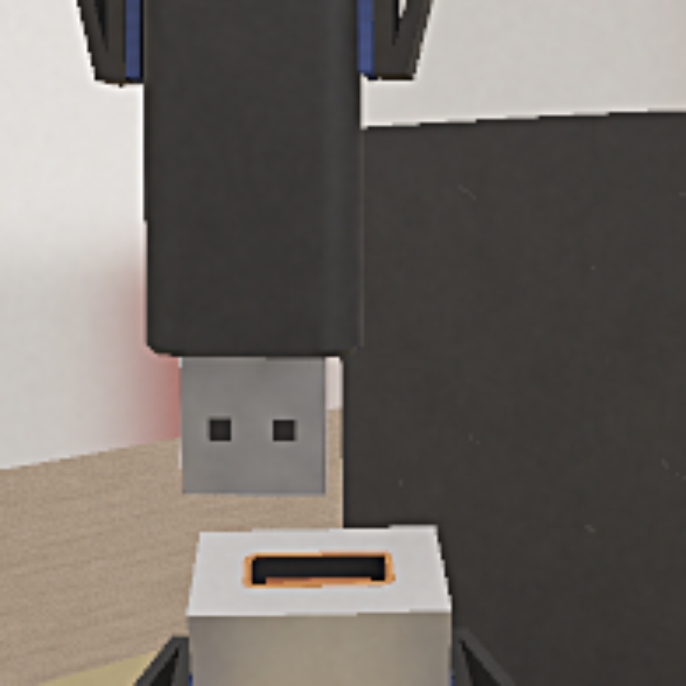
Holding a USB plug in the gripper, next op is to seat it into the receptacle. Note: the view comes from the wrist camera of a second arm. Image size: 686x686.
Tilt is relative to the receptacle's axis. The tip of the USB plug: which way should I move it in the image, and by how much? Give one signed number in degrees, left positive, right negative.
-2°
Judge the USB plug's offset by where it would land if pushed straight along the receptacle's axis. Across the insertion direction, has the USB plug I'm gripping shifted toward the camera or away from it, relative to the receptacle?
It has shifted toward the camera.
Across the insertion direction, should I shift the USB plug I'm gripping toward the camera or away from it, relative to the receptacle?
I should shift it away from the camera.
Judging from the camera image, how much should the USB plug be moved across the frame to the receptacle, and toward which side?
5 mm toward the right
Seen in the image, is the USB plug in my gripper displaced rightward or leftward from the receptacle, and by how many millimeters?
Leftward, 5 mm
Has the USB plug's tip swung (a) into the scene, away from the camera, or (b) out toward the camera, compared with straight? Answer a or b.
b
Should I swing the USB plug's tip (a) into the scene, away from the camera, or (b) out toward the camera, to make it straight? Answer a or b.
a
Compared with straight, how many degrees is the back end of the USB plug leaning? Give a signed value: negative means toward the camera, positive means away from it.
+12°
